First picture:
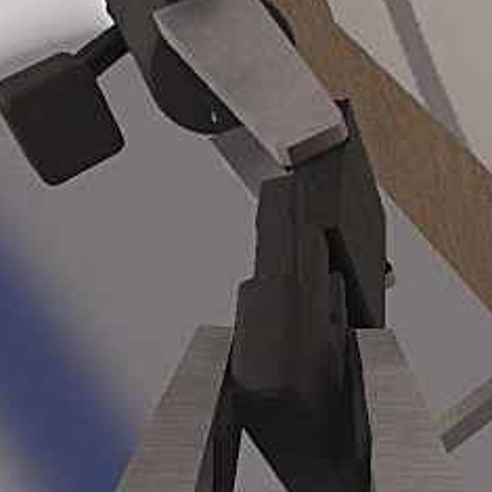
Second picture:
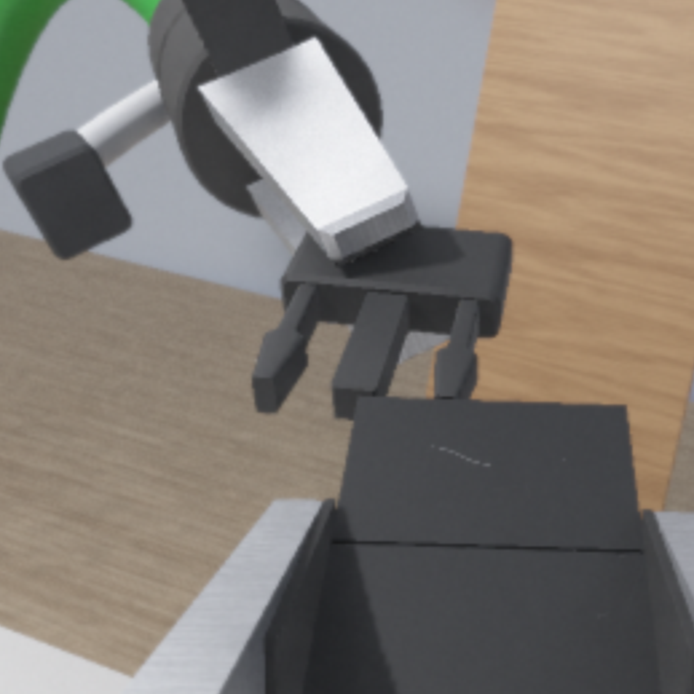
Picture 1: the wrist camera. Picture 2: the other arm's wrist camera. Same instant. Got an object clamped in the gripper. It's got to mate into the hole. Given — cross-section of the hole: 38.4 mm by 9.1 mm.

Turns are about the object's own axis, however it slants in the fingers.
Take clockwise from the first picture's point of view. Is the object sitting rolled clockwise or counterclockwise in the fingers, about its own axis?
Counterclockwise
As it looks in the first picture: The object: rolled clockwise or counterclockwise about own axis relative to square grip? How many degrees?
18.9° counterclockwise
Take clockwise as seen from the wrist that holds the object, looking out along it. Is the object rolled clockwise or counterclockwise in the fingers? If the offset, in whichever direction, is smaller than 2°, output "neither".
Counterclockwise
